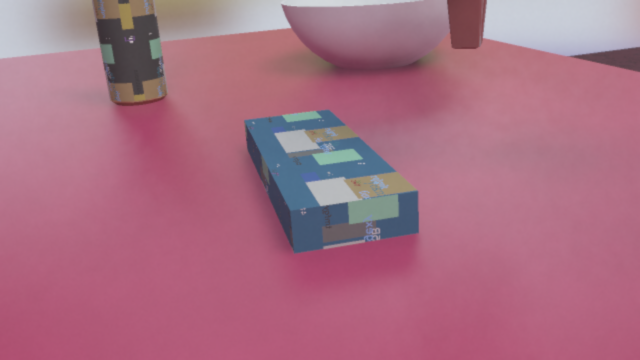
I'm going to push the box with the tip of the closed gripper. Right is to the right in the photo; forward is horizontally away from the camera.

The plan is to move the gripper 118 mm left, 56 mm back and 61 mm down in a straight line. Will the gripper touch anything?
Yes.
